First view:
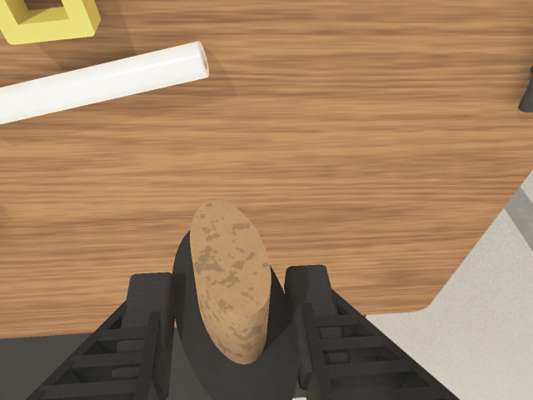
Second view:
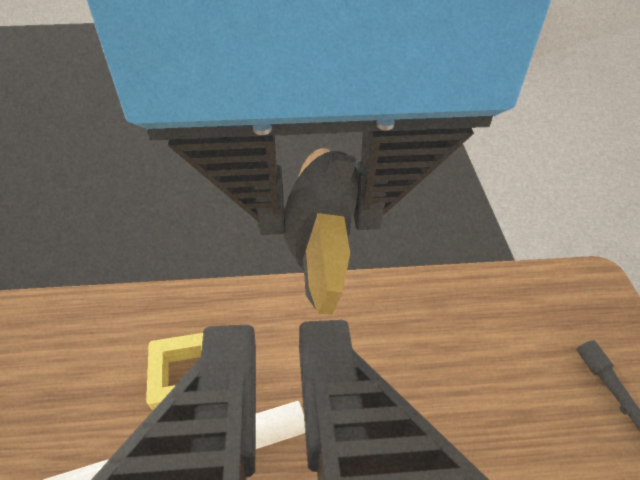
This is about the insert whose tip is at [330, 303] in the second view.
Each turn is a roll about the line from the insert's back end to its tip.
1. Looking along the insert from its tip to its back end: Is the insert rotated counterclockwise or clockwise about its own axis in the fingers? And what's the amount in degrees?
13° clockwise
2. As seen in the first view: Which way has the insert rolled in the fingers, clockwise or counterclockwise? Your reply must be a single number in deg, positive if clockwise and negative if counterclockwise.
-13
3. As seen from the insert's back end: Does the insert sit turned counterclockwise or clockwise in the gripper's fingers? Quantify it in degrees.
13° counterclockwise
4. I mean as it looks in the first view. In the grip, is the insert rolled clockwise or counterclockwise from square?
counterclockwise
